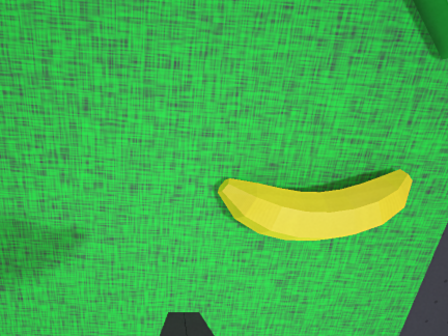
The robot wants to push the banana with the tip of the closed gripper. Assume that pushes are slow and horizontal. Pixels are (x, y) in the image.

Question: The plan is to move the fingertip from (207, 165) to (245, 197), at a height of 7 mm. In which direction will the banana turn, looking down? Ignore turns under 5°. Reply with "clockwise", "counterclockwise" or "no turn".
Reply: counterclockwise
